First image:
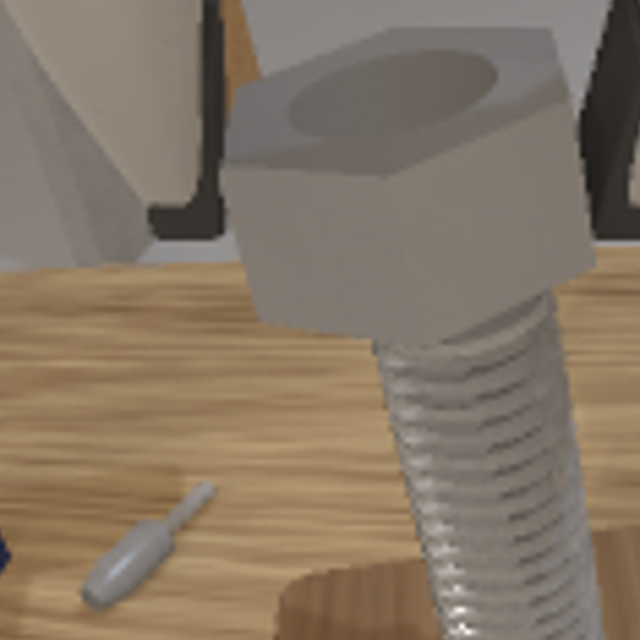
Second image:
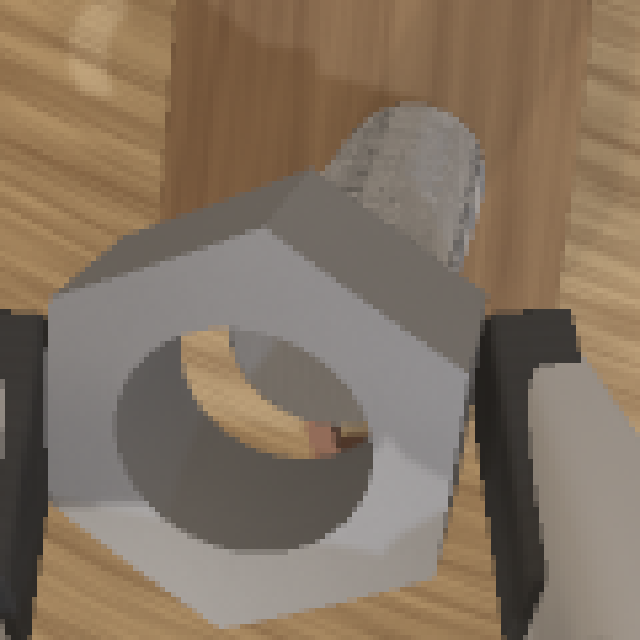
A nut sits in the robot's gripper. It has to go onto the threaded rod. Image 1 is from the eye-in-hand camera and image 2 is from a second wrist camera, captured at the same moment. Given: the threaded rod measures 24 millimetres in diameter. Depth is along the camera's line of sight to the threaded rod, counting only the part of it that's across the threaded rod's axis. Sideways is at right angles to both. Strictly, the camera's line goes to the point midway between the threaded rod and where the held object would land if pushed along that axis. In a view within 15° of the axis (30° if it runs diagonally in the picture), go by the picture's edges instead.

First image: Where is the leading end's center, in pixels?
[426, 248]

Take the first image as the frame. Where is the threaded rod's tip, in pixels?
[457, 294]

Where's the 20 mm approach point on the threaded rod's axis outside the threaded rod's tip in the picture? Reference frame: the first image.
[426, 146]

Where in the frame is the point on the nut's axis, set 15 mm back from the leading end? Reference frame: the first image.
[401, 134]

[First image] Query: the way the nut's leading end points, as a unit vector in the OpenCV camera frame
[0.24, 0.85, 0.48]

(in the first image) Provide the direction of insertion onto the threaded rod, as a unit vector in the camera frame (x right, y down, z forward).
[0.24, 0.85, 0.48]

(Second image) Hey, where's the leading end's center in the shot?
[291, 360]

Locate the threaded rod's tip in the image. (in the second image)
[328, 337]

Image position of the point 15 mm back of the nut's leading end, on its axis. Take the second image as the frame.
[255, 420]

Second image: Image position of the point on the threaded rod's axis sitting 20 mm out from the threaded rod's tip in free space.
[286, 414]

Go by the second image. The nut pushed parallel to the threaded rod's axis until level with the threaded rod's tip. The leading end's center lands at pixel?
[305, 335]

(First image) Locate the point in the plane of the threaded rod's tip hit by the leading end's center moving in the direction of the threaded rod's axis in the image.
[437, 299]

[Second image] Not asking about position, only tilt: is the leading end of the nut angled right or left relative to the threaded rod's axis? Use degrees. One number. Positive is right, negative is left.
0

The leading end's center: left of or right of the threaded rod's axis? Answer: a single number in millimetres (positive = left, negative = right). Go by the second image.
2.3

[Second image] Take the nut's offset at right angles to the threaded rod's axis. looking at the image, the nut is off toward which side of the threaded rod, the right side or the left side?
the left side
